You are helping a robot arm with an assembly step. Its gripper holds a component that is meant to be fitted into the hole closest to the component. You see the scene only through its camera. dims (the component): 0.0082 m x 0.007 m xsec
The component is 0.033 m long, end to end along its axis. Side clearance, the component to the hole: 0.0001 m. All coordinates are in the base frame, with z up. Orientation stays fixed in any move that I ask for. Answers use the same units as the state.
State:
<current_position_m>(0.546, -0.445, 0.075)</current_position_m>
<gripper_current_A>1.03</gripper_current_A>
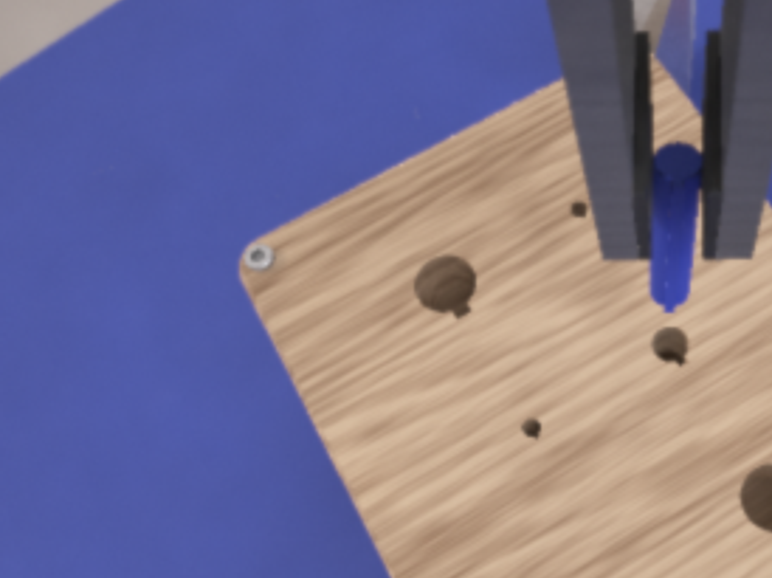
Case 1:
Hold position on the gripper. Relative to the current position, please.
(0.000, 0.000, 0.000)
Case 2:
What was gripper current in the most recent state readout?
1.03 A
